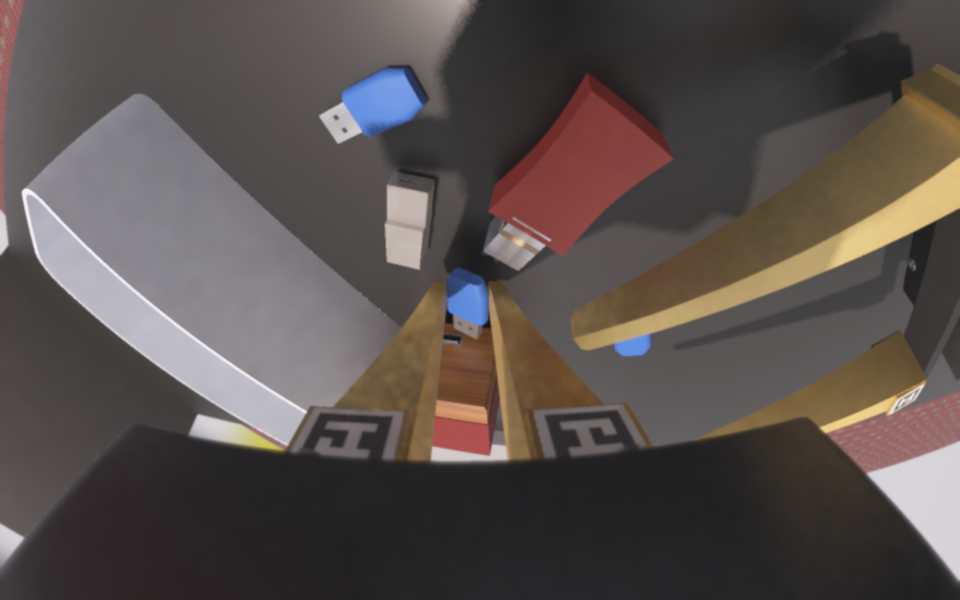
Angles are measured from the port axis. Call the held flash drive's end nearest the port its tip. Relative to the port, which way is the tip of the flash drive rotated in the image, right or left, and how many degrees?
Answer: Left, 3 degrees
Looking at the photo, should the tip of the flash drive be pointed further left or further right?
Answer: It should be pointed further right.
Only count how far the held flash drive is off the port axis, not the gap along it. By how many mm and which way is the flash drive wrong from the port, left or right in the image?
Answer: 9.5 mm right
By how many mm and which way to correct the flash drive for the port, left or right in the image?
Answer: 9.5 mm left
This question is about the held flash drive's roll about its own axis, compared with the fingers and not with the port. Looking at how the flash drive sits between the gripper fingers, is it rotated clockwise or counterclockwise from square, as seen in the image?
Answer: Clockwise
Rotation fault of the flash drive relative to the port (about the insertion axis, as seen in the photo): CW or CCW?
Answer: CW
